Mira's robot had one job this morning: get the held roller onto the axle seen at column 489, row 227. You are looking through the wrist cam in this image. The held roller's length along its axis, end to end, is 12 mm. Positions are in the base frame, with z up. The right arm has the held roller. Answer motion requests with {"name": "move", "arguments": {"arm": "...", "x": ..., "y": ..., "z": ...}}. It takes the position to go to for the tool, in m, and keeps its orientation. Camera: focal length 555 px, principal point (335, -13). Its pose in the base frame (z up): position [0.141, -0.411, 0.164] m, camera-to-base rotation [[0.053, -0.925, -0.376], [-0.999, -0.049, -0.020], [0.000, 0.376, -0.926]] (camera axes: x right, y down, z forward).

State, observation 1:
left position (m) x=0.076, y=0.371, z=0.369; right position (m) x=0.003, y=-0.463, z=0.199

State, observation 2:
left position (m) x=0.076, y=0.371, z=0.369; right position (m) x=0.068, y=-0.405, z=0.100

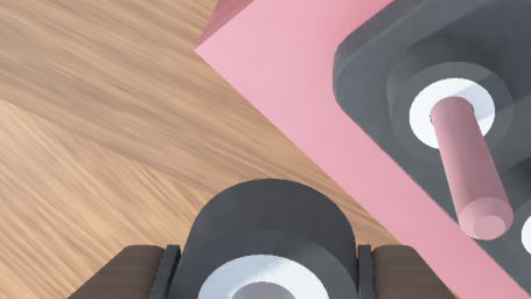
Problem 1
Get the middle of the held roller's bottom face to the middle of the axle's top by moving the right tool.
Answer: {"name": "move", "arguments": {"arm": "right", "x": 0.071, "y": -0.441, "z": 0.096}}

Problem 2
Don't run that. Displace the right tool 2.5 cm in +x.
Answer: {"name": "move", "arguments": {"arm": "right", "x": 0.093, "y": -0.405, "z": 0.100}}
